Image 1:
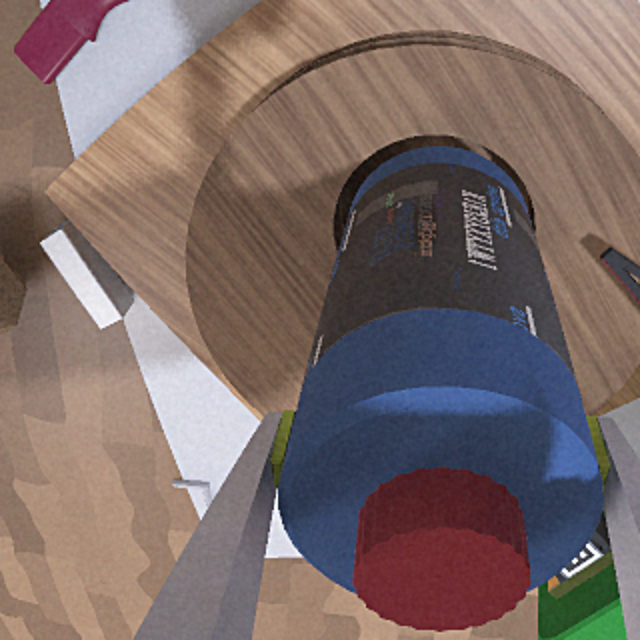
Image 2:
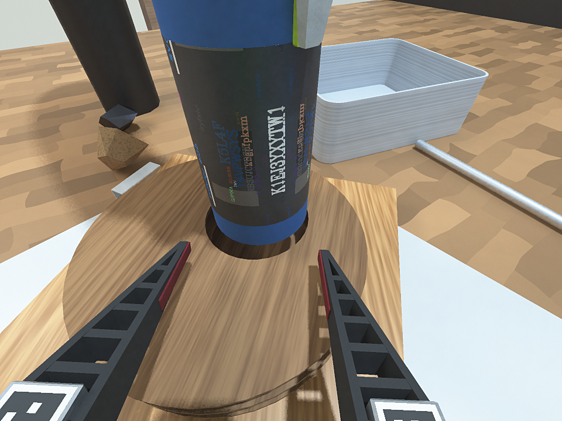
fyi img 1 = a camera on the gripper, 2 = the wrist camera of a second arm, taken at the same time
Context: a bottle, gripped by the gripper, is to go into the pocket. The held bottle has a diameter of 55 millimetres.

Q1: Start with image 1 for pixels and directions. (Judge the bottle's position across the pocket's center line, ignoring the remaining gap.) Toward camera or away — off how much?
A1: 2.5 mm toward the camera.

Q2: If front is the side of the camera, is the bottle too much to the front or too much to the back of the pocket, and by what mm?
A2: Too much to the front, 2.5 mm.

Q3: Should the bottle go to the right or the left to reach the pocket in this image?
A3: The left

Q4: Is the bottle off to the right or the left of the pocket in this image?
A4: The right
